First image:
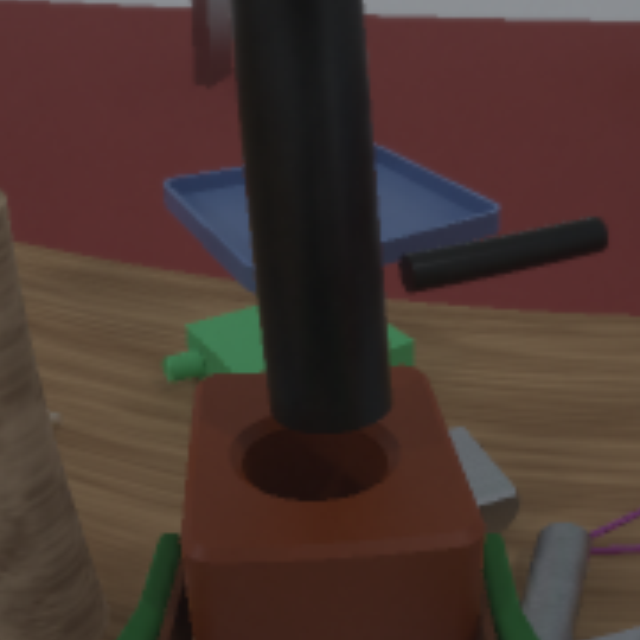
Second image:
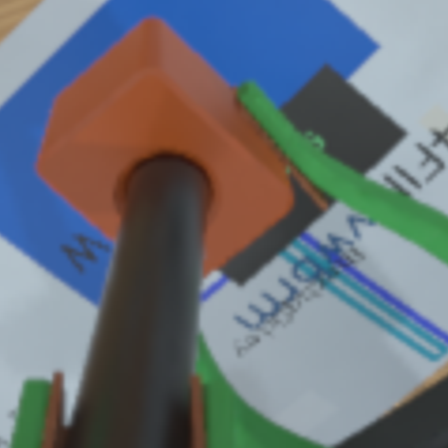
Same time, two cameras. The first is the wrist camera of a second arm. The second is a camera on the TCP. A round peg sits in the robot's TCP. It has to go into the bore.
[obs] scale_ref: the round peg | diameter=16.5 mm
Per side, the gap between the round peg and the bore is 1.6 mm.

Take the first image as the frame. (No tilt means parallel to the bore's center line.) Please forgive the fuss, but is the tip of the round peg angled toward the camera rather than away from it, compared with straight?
Yes
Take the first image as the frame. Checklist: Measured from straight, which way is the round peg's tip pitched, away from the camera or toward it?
The tip is pitched 3° toward the camera.
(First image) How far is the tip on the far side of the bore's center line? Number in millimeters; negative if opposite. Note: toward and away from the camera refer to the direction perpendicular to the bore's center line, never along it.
2.8
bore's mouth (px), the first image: [314, 451]
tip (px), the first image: [331, 404]
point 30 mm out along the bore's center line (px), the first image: [308, 252]
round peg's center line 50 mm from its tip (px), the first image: [299, 40]
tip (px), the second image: [168, 194]
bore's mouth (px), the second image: [167, 196]
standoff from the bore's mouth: 6.1 mm
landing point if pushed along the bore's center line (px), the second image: [168, 181]
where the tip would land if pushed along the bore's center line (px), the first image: [332, 440]
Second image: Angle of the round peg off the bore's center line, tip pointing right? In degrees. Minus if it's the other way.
4
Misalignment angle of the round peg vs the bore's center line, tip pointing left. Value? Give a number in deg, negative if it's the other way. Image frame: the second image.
-4
